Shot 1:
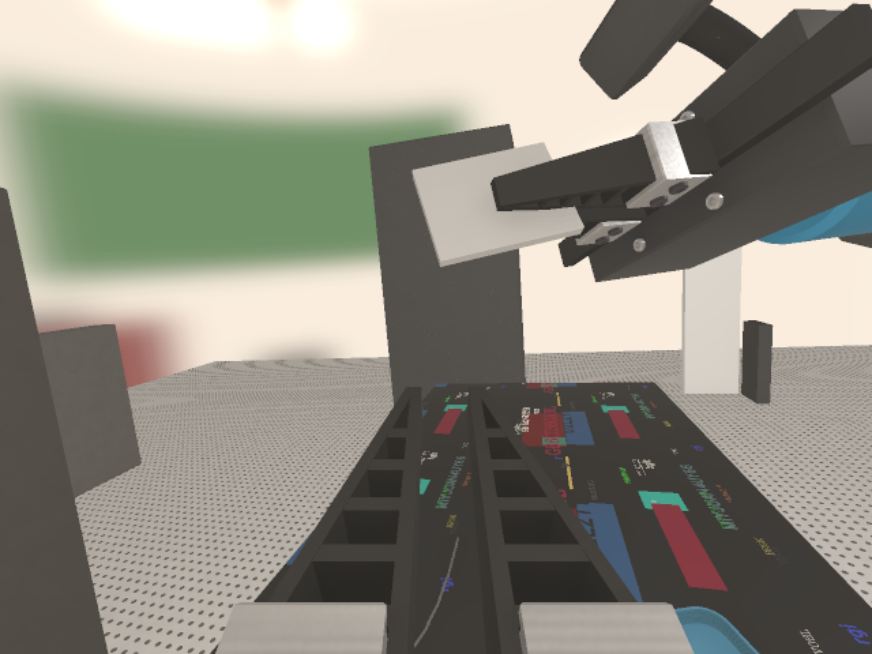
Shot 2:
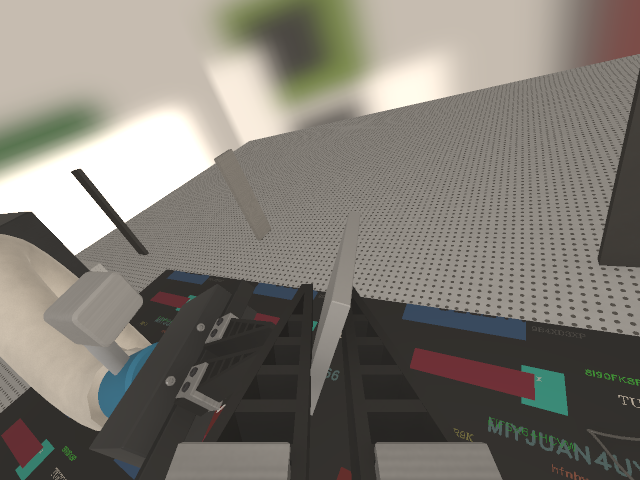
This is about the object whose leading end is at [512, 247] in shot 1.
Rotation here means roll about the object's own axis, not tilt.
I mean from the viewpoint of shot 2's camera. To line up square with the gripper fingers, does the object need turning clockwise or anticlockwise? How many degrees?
10° anticlockwise
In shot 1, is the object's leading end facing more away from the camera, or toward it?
toward
